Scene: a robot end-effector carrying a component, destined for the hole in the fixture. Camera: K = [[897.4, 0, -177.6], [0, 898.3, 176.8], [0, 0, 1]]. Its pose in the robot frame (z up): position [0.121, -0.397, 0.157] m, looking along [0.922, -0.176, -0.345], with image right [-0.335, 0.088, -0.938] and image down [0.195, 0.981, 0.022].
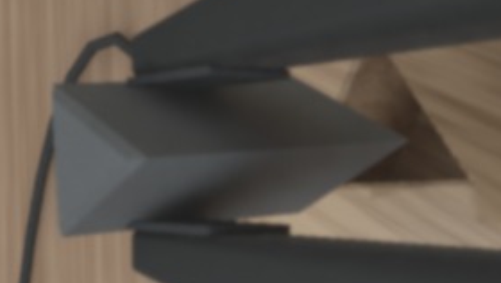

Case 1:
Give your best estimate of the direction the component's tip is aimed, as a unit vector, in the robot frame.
[-0.02, -0.04, -1.00]

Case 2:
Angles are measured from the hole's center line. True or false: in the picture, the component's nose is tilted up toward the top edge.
True

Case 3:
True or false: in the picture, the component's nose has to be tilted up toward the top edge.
False

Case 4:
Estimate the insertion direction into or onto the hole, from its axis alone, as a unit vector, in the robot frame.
[0.00, 0.00, -1.00]

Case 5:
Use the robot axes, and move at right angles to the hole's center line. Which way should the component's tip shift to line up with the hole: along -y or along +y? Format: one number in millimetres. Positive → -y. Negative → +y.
1.5

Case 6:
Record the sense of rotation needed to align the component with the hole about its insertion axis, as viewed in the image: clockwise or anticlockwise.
clockwise

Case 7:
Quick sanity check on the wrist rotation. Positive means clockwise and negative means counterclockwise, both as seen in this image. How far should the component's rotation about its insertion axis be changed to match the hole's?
28°
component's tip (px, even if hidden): (336, 143)
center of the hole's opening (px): (374, 132)
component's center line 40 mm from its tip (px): (119, 157)
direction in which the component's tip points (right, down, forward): [0.94, -0.06, 0.33]
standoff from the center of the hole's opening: 8.1 mm
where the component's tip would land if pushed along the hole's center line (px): (374, 142)
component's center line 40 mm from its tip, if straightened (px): (120, 145)
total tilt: 2°
